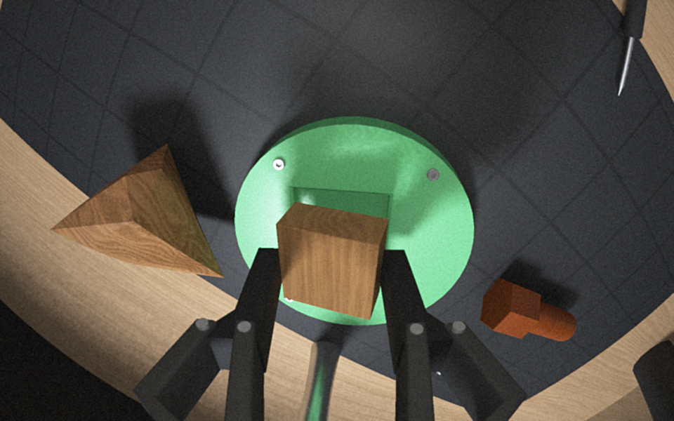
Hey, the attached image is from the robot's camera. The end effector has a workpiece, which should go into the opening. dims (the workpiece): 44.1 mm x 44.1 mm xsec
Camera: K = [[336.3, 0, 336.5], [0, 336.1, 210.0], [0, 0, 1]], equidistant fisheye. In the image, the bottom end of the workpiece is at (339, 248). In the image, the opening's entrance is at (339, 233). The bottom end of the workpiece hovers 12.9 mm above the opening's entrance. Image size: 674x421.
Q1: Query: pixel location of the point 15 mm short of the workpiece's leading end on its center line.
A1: (329, 268)
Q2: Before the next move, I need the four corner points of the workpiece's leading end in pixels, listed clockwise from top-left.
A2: (295, 201), (389, 218), (379, 291), (299, 272)
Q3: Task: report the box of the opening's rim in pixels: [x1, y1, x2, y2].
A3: [292, 189, 389, 272]
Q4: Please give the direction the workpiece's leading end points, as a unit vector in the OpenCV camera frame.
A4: [0.31, -0.49, 0.82]
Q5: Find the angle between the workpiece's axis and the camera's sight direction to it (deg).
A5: 41
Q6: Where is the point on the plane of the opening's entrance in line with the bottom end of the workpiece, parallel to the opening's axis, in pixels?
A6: (342, 233)
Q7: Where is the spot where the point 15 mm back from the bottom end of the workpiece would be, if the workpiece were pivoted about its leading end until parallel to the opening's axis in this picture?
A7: (335, 268)
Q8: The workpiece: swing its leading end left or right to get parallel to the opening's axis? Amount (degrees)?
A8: 11 deg left
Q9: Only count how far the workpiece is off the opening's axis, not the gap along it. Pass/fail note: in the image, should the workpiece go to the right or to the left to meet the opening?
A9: To the left
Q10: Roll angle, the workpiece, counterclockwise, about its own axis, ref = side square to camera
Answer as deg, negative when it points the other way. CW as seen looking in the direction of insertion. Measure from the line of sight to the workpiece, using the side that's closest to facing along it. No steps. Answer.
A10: 21
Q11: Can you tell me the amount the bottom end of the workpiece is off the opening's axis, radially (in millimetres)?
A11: 2
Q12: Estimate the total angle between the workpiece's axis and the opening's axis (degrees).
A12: 11
